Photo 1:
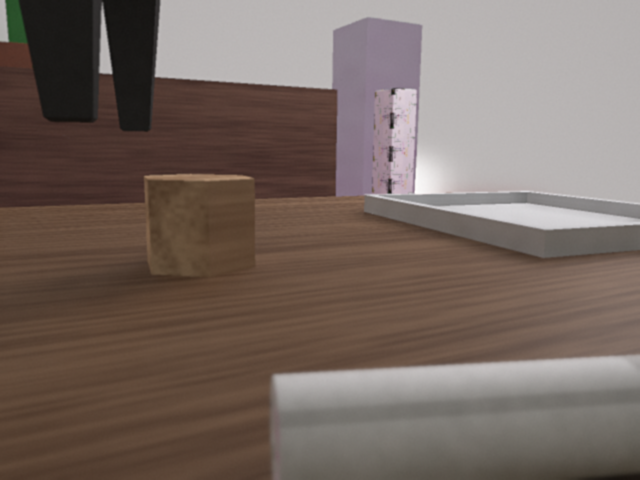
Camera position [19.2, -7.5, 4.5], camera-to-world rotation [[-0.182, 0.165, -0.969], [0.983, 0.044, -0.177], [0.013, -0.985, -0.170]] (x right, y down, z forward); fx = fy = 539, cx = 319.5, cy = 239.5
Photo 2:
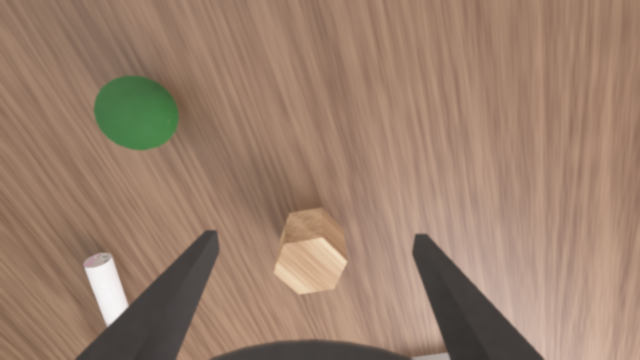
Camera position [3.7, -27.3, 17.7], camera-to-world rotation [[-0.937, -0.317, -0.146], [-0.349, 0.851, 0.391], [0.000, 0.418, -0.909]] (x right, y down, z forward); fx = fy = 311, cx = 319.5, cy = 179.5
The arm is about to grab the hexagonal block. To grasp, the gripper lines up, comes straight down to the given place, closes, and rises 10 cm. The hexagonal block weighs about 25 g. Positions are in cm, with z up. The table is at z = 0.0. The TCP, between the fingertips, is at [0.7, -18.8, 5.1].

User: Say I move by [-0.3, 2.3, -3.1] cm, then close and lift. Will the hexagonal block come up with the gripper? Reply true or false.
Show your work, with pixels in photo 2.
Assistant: Open fingertips: [229, 240] and [385, 242]
Their height above the table: 2.1 cm
Way in: clear.
The fingers overlap it by 1.3 cm from their tips.
Width at the pads: 4.0 cm
Once gripped, the pads press on it about 10° from head-on.
Weight: about 25 g
Center of mass: [310, 249], 0.9 cm horizontally from the middle of where it's gripped
The pads can hold that.
Answer: true

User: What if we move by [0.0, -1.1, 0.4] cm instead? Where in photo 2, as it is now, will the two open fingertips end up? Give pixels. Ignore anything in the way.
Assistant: [221, 227] and [426, 230]

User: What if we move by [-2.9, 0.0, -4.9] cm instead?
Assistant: [286, 207] and [433, 210]
